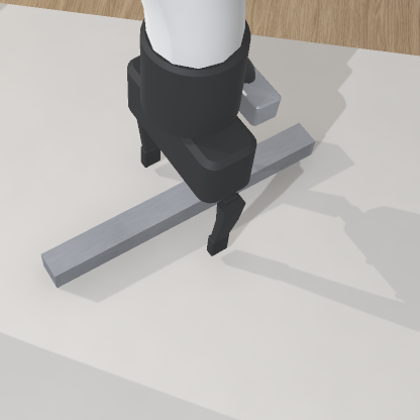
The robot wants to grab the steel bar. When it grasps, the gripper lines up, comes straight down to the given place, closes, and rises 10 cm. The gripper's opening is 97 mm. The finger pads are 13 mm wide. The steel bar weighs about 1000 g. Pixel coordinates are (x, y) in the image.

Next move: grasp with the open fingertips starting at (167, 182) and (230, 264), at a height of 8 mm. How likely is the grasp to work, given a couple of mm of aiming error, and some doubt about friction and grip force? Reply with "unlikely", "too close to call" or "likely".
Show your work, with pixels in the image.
Way in: clear.
The fingers overlap it by 13 mm from their tips.
Width at the pads: 24 mm
Once gripped, the pads press on it head-on.
Weight: about 1000 g
Center of mass: (183, 201), 0 mm horizontally from the middle of where it's gripped
The pads can hold that.
Answer: likely
